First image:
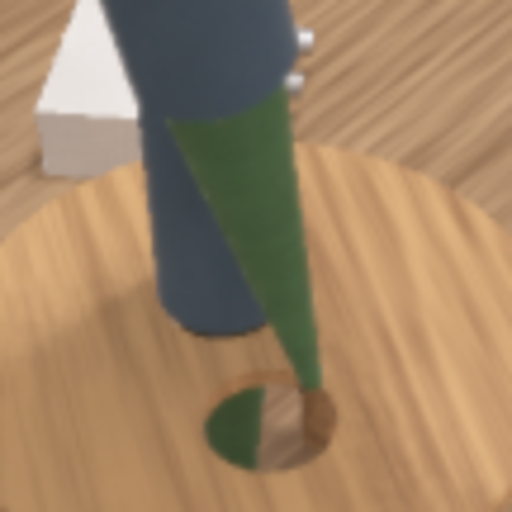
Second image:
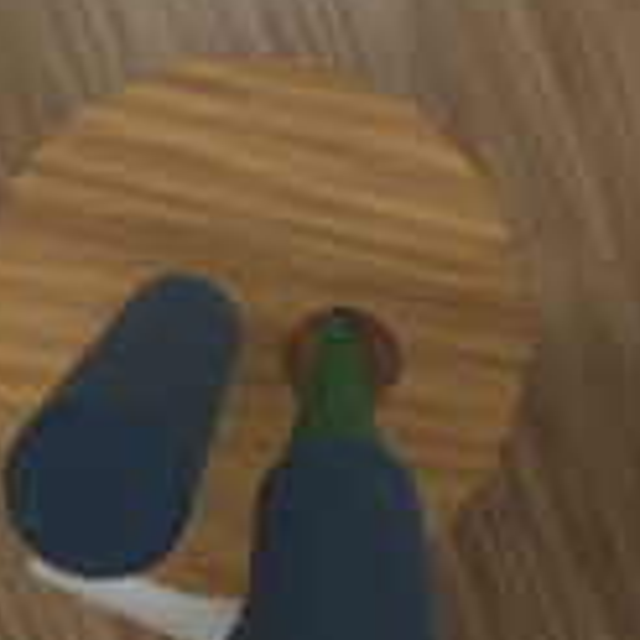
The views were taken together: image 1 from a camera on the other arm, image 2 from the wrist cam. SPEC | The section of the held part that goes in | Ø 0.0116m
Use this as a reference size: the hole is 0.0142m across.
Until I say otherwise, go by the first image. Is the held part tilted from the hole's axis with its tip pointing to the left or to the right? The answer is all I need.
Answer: right
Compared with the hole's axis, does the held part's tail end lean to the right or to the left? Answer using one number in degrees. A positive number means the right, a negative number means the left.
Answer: -10
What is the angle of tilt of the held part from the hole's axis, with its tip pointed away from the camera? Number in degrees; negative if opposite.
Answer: 5
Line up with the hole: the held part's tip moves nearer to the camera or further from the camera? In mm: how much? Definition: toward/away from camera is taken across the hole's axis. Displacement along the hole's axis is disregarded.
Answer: nearer, 3.3 mm
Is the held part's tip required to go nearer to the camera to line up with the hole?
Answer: yes
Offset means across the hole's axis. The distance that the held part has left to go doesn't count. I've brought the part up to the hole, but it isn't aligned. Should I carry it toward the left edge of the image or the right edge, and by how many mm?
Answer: The left edge, 4.5 mm
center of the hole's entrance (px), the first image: (269, 419)
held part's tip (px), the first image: (312, 382)
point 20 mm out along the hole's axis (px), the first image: (262, 281)
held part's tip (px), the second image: (332, 322)
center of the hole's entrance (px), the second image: (340, 365)
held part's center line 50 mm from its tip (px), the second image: (338, 533)
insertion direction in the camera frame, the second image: [0.02, -0.15, 0.99]
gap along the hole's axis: 1.8 mm
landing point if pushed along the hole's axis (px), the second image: (332, 319)
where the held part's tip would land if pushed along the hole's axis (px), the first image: (312, 394)
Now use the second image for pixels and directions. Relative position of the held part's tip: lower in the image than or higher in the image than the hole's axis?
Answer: higher
